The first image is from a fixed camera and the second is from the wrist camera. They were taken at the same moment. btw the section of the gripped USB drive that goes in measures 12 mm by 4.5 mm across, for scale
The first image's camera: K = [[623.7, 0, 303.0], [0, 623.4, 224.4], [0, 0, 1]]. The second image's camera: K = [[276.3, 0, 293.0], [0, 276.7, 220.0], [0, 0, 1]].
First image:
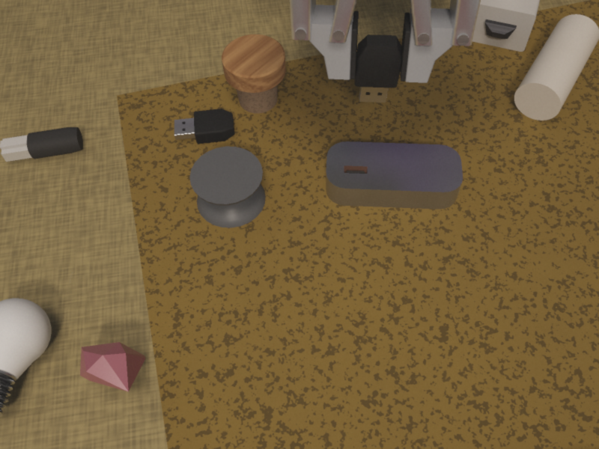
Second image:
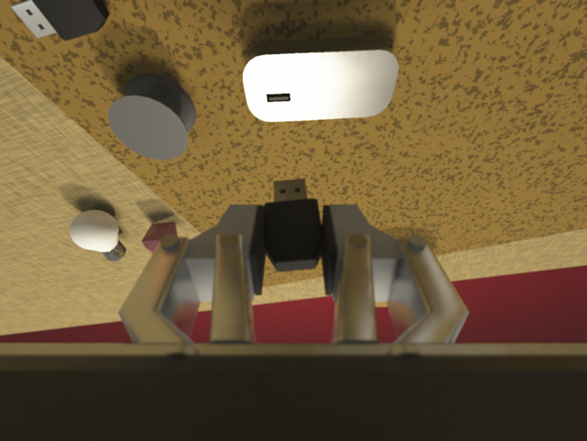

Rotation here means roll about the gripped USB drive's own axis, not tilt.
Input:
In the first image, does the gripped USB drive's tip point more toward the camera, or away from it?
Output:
Away
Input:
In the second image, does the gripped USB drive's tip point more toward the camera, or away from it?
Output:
Away
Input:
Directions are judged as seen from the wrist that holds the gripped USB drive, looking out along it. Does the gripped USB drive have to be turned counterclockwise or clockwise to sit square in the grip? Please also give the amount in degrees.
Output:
4 deg clockwise
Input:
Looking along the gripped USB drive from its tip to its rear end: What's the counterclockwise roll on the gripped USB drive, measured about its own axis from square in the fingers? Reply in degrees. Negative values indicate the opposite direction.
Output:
-4
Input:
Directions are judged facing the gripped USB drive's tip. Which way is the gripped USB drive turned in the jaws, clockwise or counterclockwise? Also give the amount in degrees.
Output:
4 deg clockwise
